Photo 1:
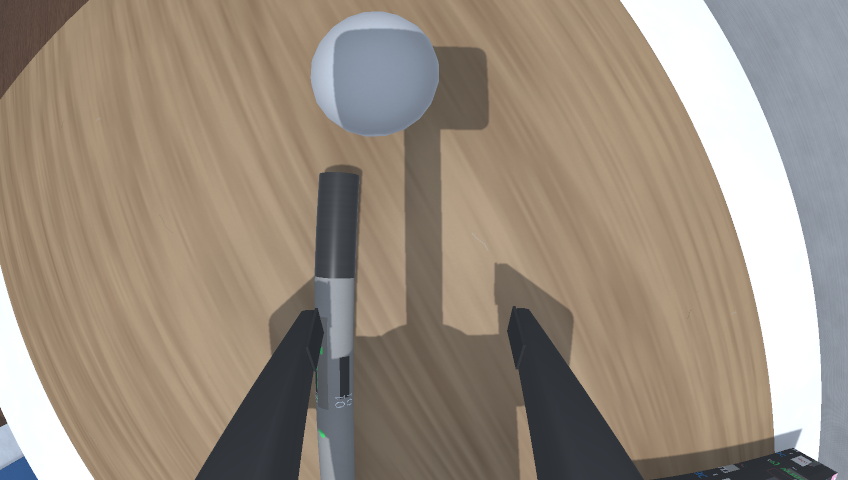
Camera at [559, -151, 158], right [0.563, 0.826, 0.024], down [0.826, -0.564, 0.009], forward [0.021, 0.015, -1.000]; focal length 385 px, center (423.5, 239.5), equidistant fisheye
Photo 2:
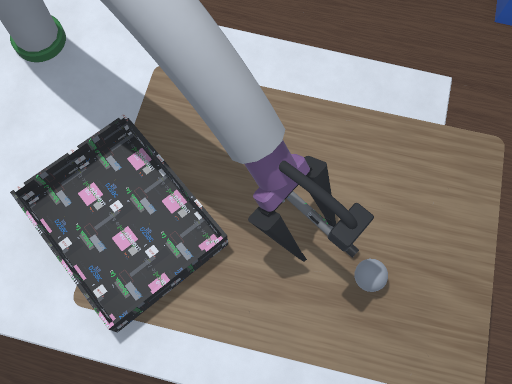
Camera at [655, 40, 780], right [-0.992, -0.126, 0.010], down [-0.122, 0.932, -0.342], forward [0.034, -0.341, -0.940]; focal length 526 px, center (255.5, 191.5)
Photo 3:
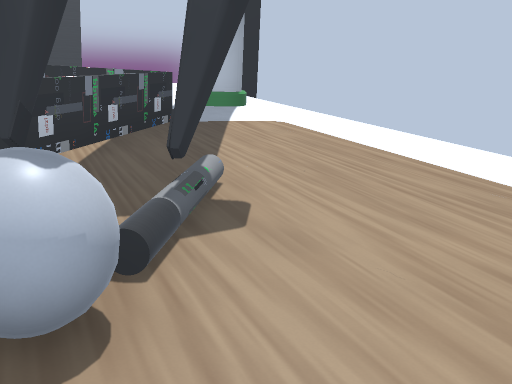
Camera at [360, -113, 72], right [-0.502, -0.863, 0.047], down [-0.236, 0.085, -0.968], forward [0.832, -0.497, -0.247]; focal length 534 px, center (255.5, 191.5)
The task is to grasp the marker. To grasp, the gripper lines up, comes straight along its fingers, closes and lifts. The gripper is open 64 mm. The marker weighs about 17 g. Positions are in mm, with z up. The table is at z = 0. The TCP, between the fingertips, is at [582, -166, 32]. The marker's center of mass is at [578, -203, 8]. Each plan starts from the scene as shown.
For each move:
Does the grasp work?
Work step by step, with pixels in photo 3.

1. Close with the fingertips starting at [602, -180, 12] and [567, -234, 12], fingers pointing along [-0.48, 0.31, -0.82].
Open fingertips: [113, 182] and [250, 190]
Their height above the table: 12 mm
Way in: clear.
The fingers overlap it by 10 mm from their tips.
Width at the pads: 15 mm
Once gripped, the pads press on it about 5° from head-on.
Weight: about 17 g
Center of mass: [179, 198]
The pads can hold that.
Answer: Yes

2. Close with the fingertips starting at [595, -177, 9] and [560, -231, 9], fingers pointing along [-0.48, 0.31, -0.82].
Open fingertips: [111, 191] and [251, 199]
Their height above the table: 9 mm
Way in: clear.
The fingers overlap it by 12 mm from their tips.
Width at the pads: 15 mm
Once gripped, the pads press on it about 5° from head-on.
Weight: about 17 g
Center of mass: [179, 198]
The pads can hold that.
Answer: Yes

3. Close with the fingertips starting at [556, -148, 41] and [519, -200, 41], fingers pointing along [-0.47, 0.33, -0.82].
Open fingertips: [56, 137] and [238, 149]
Their height above the table: 41 mm
Way in: clear.
Between the pads: nothing. They close 26 mm short of it.
Answer: No
